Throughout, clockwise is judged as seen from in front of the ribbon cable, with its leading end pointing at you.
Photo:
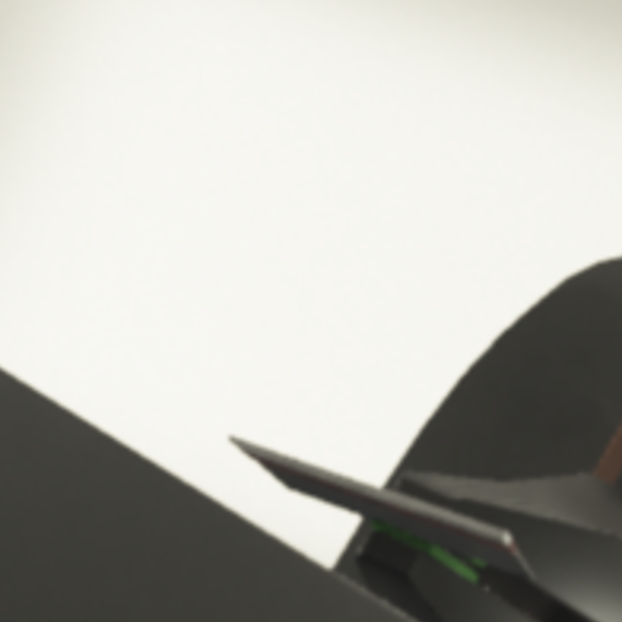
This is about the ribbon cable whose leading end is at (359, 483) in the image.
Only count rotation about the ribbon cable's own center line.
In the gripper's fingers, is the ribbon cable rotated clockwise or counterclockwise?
counterclockwise
